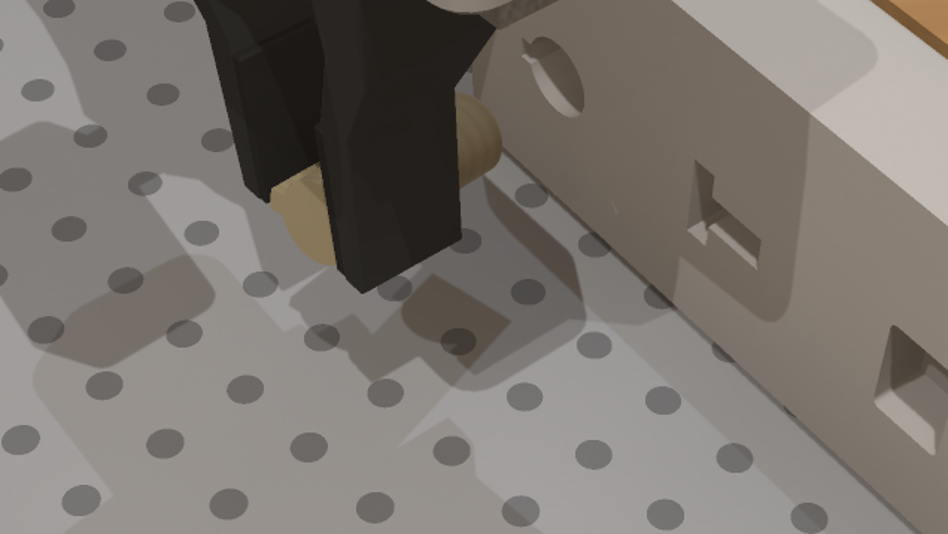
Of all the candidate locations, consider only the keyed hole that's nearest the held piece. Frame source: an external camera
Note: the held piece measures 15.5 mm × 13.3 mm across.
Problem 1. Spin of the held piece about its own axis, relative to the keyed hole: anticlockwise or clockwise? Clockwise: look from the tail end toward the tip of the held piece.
anticlockwise
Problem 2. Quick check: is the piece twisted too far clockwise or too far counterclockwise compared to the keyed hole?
counterclockwise
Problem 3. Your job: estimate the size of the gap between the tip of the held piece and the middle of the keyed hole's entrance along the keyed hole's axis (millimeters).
18.4
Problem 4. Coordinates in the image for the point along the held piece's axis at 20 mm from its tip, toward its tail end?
[385, 182]
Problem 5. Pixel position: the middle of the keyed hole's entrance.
[556, 77]
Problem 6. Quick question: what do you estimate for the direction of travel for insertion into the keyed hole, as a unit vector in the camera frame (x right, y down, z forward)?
[0.76, -0.48, 0.43]
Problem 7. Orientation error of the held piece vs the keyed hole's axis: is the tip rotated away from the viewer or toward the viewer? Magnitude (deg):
19° away
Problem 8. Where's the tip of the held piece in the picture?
[468, 132]
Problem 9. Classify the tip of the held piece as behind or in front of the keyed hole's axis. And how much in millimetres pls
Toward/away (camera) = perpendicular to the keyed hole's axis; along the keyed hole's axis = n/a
0.2 mm in front
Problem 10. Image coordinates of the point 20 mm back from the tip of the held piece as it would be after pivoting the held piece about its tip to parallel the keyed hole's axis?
[362, 189]
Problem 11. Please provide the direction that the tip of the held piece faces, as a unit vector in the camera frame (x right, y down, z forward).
[0.56, -0.46, 0.69]
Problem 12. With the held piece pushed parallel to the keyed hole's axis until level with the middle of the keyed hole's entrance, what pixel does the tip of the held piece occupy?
[560, 83]
